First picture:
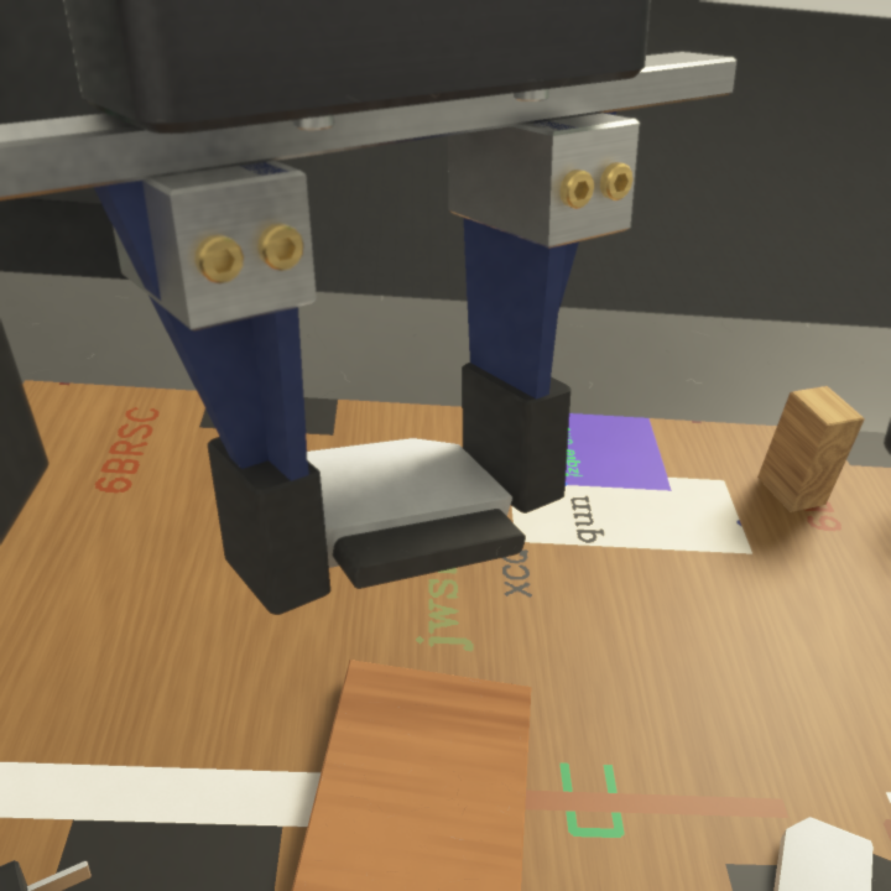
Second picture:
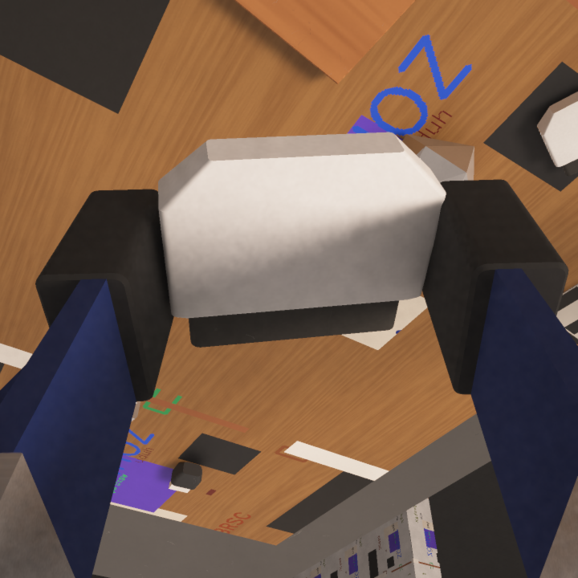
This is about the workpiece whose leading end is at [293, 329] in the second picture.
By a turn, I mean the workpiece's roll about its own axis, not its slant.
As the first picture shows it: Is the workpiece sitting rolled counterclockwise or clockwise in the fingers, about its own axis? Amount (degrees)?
9° clockwise

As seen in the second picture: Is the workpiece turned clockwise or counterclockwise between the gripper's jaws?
counterclockwise

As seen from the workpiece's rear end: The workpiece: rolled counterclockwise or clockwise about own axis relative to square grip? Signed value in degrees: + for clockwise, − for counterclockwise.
-9

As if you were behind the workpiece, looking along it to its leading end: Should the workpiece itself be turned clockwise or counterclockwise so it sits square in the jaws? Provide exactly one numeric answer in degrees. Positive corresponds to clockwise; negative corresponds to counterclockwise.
9
